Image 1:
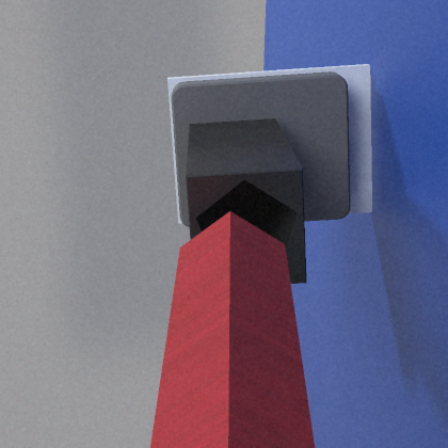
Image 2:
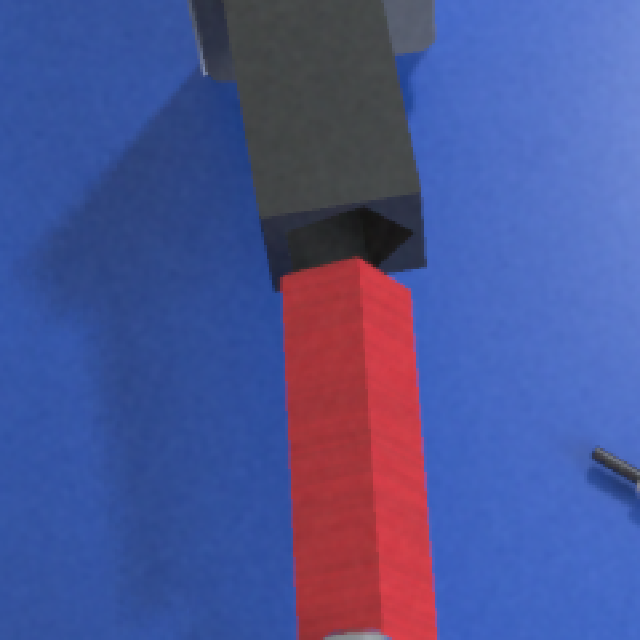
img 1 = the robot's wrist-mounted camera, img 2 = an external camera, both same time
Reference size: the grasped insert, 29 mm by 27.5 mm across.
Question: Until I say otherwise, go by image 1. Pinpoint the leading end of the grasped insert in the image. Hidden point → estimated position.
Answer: (232, 259)
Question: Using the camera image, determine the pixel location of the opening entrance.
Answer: (247, 230)
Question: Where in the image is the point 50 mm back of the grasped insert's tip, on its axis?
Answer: (232, 367)
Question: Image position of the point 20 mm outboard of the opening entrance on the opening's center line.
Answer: (251, 255)
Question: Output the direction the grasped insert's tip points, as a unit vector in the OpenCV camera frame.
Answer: [0.08, -0.32, 0.94]
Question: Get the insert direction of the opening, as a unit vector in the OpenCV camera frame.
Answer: [0.04, -0.22, 0.98]
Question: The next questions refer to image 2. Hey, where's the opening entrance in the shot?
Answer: (345, 243)
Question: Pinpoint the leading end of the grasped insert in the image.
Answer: (340, 290)
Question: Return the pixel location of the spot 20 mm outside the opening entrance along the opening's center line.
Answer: (360, 321)
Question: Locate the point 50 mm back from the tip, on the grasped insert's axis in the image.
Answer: (353, 493)
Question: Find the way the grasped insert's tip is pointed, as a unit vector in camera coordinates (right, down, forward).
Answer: [-0.09, -0.87, 0.48]
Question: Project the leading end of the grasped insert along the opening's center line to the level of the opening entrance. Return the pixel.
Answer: (330, 234)
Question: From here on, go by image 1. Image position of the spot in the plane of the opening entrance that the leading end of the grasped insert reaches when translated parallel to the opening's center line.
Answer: (230, 241)
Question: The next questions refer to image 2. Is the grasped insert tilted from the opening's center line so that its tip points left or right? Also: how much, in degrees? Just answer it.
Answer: right, 6 degrees
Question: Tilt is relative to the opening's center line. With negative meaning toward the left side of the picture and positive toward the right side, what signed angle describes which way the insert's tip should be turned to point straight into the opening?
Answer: -6°
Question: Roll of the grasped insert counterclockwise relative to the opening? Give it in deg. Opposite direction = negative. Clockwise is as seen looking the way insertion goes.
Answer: 0
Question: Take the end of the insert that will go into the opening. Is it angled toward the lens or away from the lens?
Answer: Away from the lens
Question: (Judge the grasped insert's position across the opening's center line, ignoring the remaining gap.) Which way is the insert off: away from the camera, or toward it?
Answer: toward
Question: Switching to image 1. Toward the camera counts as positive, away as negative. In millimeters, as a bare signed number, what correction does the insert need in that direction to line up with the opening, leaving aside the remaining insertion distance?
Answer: 3
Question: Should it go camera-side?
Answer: Yes.
